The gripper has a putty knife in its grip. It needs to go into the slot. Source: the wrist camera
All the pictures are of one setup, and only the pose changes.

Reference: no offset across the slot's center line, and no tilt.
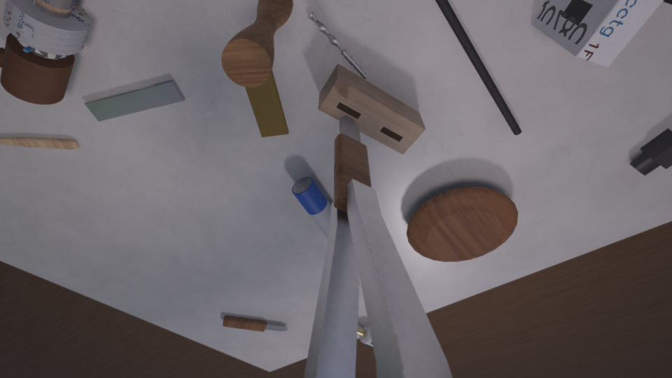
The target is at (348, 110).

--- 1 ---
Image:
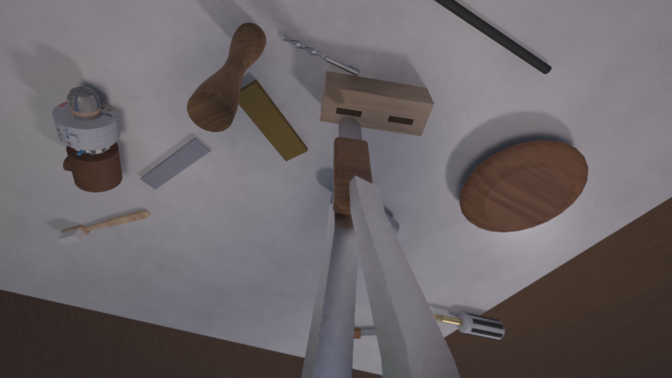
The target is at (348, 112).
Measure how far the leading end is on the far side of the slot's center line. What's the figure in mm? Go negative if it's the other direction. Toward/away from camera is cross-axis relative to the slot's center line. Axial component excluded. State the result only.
-0.1
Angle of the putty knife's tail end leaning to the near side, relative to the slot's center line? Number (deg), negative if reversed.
0
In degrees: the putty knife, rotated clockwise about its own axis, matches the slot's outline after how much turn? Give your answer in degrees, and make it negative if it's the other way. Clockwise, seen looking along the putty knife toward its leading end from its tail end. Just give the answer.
0
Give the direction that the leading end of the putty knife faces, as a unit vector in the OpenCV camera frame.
[0.00, -0.66, 0.75]
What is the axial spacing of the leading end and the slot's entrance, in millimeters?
6.8 mm

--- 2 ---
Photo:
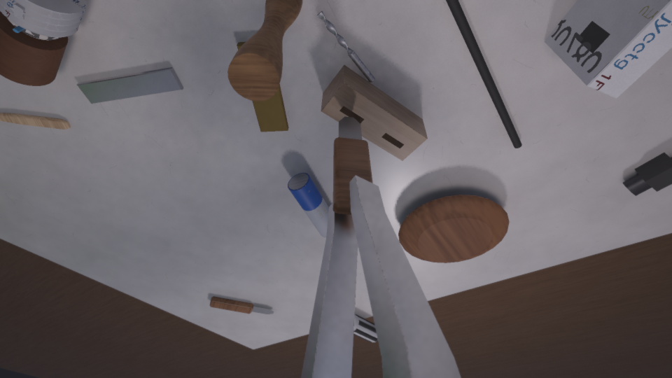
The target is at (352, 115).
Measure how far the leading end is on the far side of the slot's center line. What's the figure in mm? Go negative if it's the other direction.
-0.1
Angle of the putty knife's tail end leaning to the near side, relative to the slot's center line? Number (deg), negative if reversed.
4
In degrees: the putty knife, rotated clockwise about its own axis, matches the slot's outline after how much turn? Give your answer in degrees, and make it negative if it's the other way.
28
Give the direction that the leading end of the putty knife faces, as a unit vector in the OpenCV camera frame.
[0.00, -0.66, 0.75]
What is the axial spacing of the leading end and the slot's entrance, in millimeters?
2.9 mm

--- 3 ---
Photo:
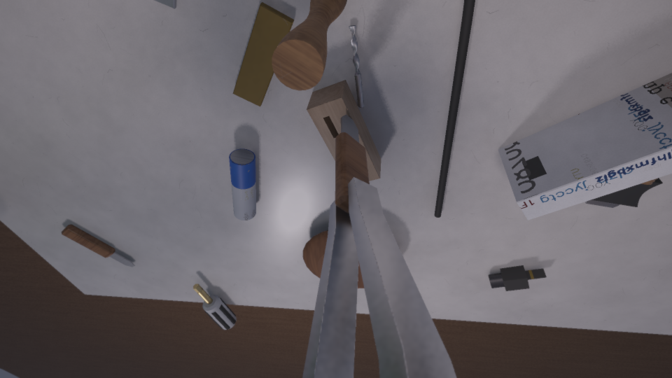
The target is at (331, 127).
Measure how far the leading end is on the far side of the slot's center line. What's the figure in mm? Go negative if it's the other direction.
-10.7
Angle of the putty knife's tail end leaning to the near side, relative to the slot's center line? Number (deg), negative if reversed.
4
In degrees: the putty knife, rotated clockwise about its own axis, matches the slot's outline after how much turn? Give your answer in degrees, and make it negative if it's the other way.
23
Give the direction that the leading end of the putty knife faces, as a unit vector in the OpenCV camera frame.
[0.00, -0.66, 0.75]
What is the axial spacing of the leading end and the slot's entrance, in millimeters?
0.4 mm

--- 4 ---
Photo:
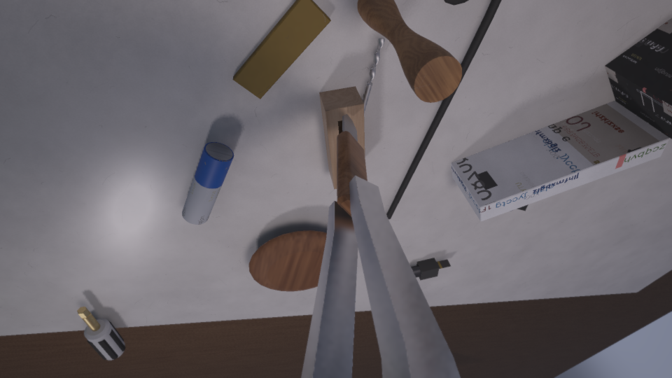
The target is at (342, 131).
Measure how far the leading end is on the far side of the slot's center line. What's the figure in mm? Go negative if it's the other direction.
-9.7
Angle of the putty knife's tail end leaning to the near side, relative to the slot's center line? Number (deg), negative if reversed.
7
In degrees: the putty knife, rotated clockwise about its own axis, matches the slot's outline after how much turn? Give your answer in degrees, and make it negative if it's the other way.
32
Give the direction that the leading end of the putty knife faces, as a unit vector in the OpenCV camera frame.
[0.00, -0.66, 0.75]
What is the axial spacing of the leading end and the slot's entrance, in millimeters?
1.6 mm

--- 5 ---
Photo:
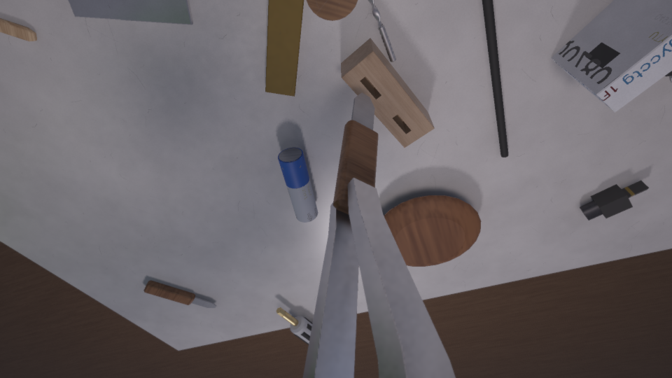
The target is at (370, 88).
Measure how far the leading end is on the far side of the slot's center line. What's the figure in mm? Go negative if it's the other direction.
-3.0
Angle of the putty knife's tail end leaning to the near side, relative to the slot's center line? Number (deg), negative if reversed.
-11
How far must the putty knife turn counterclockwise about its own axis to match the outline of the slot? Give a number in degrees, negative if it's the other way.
-18
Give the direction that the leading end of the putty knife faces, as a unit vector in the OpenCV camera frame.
[0.12, -0.80, 0.59]
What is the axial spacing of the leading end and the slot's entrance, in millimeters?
14.1 mm

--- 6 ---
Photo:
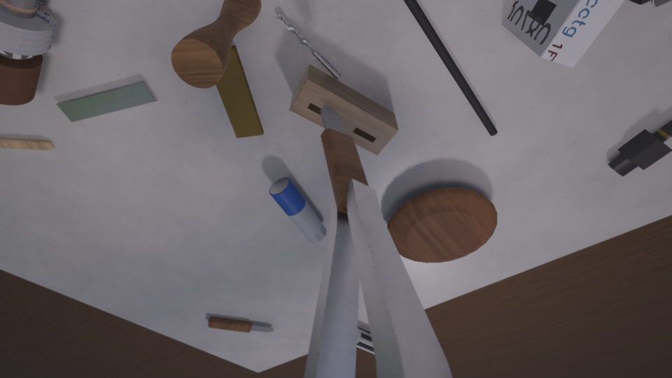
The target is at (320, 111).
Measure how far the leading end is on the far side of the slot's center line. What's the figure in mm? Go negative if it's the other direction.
-8.9
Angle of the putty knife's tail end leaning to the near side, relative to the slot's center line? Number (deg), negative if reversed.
-6
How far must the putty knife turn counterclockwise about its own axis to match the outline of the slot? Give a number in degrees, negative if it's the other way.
0
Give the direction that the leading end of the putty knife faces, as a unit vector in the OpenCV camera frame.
[-0.17, -0.73, 0.66]
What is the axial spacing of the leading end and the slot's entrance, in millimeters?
8.9 mm

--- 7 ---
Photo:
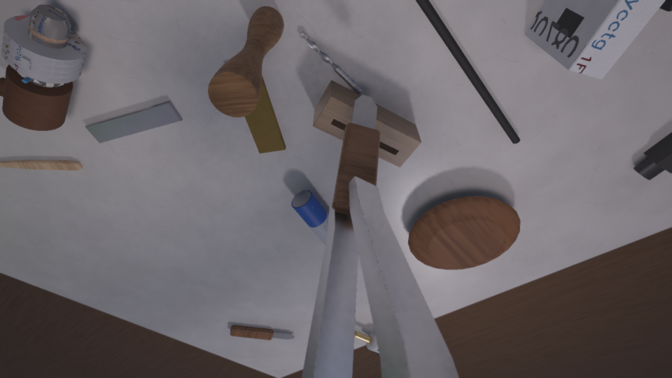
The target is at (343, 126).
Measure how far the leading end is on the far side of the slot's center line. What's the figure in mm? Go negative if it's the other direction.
-22.8
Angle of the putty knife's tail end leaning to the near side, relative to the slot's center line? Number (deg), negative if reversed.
-11
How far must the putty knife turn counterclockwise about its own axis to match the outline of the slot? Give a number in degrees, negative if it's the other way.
-14
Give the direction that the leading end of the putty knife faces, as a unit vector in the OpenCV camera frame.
[0.13, -0.79, 0.60]
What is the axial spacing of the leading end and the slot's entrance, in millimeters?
4.1 mm
